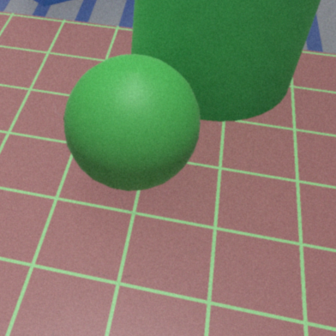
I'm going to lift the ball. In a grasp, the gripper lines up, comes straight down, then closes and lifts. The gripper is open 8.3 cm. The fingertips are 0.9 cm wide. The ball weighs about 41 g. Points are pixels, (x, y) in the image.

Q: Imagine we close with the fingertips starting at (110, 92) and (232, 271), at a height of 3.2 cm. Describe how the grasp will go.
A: A finger hits the ball on the way in.
